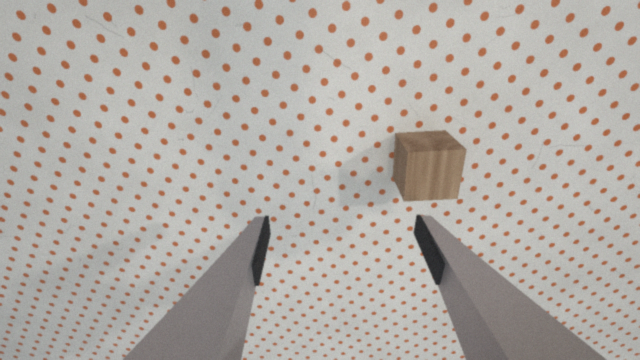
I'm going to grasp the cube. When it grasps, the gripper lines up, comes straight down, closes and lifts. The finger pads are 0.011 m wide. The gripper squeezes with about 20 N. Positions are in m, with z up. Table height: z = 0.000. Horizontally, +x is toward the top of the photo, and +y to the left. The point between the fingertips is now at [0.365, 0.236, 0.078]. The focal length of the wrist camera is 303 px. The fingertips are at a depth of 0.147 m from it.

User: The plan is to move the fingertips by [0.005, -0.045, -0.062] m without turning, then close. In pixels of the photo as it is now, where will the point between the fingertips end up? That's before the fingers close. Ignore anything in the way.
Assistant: [405, 161]

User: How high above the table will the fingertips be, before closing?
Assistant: 0.017 m

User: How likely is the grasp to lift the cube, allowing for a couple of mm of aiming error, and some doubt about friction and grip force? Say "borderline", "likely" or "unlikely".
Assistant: likely

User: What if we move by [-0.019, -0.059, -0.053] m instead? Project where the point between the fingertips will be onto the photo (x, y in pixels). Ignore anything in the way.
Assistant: [424, 198]

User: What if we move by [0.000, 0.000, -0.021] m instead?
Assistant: [339, 201]

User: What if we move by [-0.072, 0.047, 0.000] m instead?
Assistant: [258, 321]

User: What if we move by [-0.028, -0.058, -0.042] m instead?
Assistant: [425, 219]

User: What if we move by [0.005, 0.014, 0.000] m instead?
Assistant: [313, 215]

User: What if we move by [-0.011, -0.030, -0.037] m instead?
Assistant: [386, 201]

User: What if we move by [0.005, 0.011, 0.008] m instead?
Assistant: [319, 226]

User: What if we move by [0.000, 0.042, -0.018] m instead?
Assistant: [260, 203]
